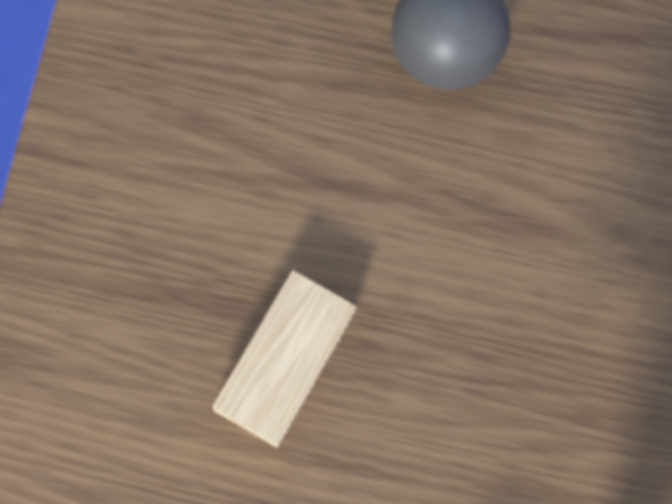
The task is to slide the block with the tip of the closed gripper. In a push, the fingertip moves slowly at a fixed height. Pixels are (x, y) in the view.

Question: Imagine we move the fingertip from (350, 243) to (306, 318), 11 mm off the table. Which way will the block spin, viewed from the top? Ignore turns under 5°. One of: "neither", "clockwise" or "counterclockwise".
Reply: neither
